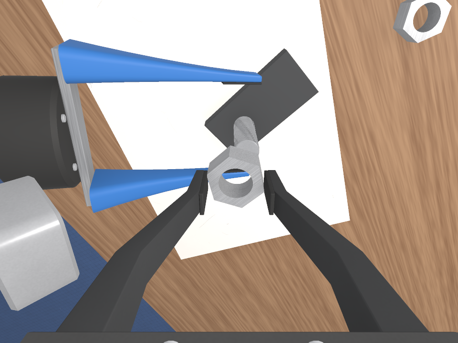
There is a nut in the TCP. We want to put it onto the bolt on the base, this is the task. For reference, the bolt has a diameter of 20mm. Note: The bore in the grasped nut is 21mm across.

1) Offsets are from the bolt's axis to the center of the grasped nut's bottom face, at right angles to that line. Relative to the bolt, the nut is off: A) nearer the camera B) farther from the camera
A

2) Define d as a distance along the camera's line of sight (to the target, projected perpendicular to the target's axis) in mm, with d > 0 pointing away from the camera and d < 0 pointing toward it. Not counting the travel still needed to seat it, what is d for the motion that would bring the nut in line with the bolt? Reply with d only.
2.9

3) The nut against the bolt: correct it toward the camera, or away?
away

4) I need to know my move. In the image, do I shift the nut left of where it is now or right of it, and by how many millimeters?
Right of it, 8.3 mm

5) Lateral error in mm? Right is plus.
-8.3 mm

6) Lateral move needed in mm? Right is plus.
8.3 mm
